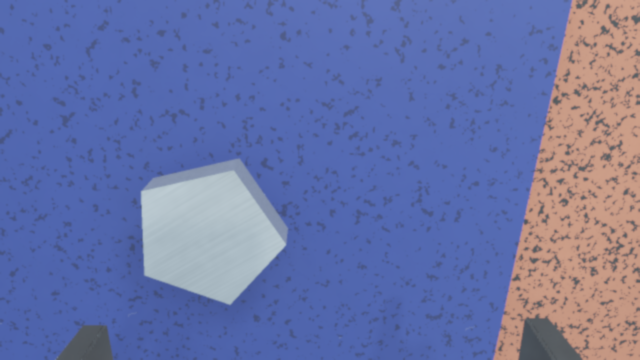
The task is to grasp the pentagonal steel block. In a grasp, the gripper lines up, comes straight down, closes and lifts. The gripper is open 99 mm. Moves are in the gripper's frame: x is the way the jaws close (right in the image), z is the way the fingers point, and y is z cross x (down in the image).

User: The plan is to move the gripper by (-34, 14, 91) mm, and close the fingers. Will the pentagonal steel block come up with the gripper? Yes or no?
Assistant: Yes

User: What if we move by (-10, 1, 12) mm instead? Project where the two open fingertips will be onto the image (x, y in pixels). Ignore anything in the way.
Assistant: (92, 323) and (466, 317)

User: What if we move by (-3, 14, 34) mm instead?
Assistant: (150, 313) and (462, 308)

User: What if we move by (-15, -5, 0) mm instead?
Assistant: (44, 331) and (460, 324)

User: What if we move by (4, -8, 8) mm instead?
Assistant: (133, 298) and (525, 292)

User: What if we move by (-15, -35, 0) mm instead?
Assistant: (17, 214) and (473, 208)
